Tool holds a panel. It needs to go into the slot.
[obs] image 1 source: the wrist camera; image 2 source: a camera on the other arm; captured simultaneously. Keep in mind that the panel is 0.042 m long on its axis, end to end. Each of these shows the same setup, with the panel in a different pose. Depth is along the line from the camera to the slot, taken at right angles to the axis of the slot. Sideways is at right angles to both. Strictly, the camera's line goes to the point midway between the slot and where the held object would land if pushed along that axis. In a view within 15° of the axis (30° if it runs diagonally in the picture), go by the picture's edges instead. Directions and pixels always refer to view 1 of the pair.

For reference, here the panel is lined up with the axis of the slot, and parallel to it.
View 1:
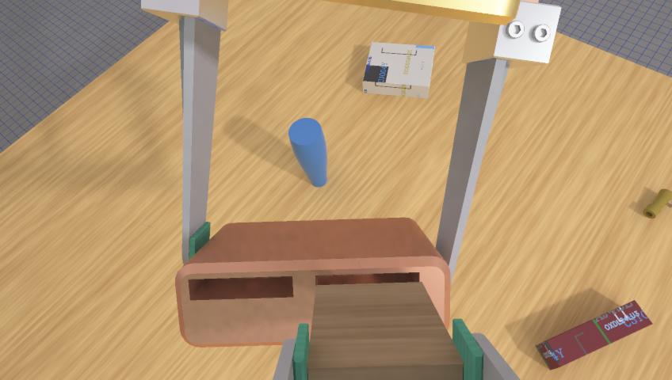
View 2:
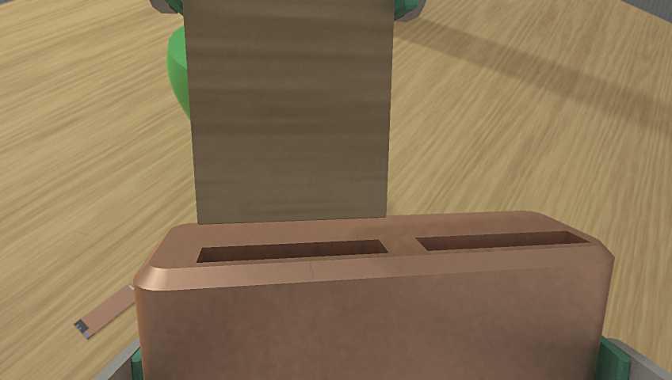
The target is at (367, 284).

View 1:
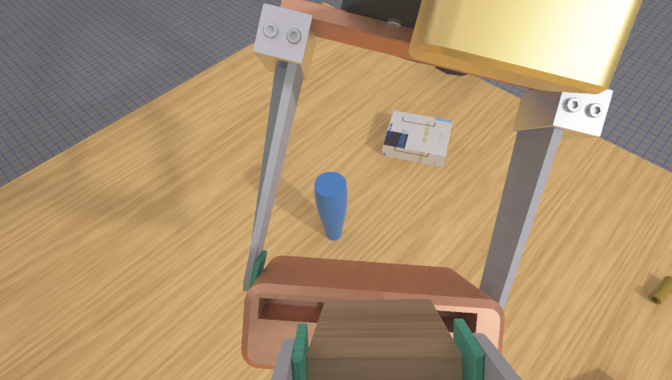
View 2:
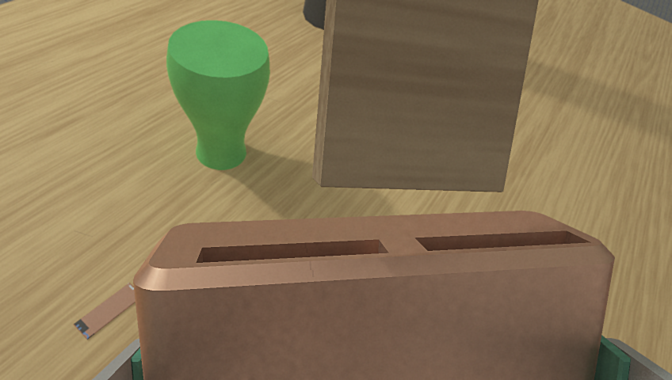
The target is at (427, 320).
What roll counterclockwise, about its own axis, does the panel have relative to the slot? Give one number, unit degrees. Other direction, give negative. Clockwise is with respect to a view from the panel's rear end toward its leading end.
+6

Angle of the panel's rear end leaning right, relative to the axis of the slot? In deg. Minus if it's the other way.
-4

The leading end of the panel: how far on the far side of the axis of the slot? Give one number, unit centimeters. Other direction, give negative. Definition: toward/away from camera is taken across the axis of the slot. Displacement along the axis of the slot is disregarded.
-1.51

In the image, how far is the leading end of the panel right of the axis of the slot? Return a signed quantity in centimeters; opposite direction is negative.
-1.22

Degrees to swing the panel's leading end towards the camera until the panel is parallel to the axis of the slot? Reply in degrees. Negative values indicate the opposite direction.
+3

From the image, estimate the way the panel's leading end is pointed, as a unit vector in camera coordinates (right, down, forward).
[0.07, -0.02, 1.00]

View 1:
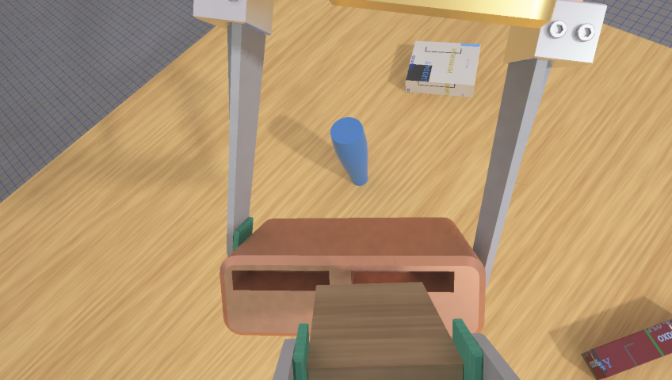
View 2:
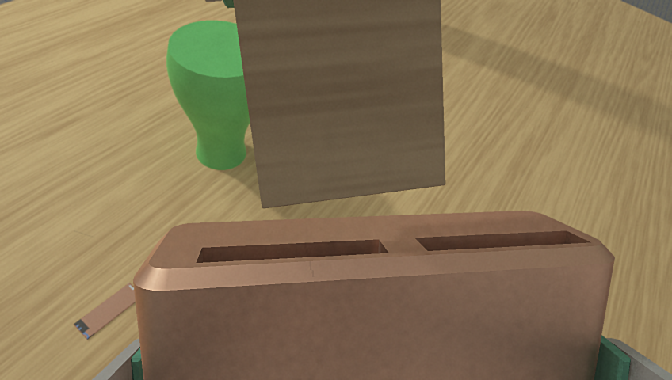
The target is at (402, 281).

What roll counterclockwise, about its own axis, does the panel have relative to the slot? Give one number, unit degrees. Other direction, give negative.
0

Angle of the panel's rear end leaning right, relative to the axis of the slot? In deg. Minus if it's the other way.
+6

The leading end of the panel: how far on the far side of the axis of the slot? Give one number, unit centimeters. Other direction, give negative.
-0.09

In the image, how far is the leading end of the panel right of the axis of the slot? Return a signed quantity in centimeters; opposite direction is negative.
-1.01

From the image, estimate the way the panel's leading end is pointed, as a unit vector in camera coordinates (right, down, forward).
[0.00, -0.17, 0.98]

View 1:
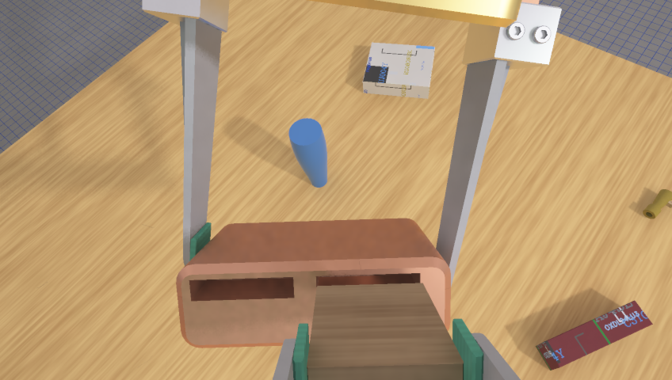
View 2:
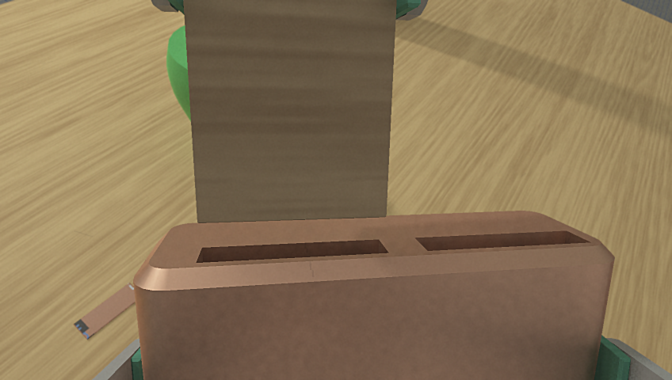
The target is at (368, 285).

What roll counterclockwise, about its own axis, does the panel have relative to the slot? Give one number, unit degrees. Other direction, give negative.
0

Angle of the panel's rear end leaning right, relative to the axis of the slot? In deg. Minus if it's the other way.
0

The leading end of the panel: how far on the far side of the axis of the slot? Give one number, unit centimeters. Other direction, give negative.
-0.01

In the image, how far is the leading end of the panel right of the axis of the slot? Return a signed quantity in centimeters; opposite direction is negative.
0.00

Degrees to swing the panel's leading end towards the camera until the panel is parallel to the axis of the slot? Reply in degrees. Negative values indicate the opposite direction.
+1

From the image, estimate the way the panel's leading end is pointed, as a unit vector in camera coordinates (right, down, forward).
[0.01, -0.16, 0.99]

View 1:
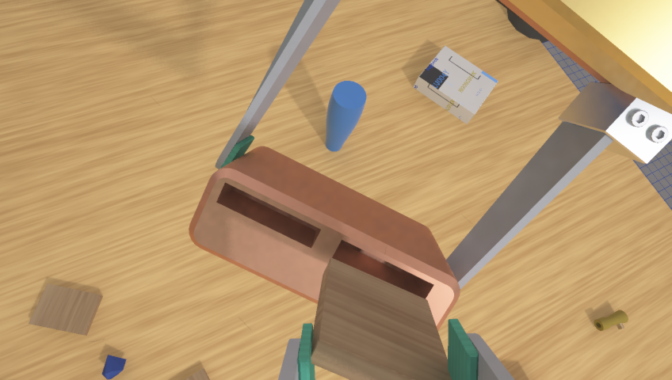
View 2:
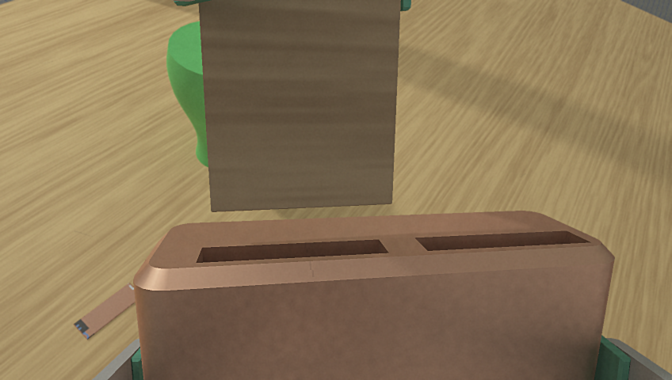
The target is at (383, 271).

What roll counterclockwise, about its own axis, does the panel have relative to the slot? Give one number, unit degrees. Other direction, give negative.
+2

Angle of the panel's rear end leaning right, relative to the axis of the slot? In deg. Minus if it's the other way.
0

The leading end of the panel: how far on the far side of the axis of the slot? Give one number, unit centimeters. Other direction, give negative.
+0.11

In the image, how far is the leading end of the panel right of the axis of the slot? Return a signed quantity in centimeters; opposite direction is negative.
-0.29

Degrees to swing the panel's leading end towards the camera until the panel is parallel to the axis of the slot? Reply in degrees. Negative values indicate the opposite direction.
0

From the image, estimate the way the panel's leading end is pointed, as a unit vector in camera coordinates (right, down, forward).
[0.04, -0.23, 0.97]
